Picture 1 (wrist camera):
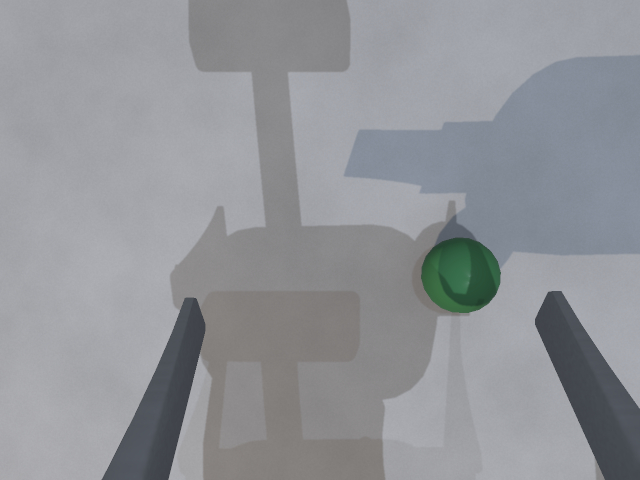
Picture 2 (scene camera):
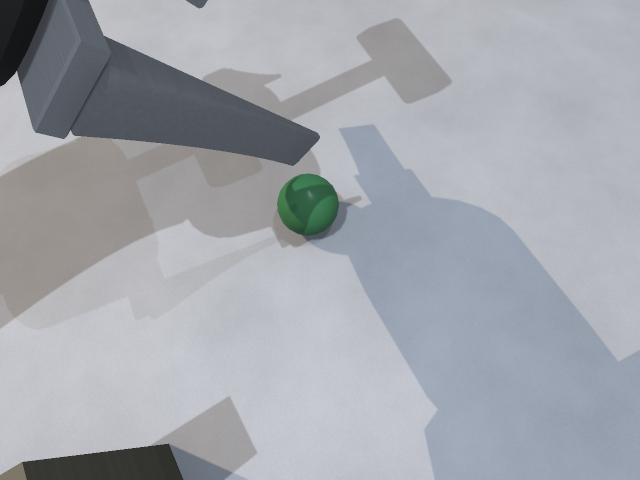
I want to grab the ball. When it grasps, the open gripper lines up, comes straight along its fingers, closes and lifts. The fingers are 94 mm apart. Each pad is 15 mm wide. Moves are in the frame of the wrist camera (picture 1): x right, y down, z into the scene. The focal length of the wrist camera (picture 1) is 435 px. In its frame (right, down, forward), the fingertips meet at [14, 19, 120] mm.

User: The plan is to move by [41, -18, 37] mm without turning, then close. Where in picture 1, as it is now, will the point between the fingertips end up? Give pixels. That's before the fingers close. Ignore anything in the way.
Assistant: [471, 243]

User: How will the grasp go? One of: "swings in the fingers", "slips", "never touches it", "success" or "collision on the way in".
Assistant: slips

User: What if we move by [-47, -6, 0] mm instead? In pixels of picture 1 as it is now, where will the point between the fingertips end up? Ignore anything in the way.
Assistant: [201, 286]

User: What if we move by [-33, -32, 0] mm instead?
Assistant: [250, 195]

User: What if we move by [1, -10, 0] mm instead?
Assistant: [374, 272]

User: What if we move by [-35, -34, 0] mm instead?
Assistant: [243, 184]

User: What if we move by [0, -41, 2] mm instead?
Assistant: [368, 163]

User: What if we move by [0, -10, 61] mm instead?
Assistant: [352, 260]
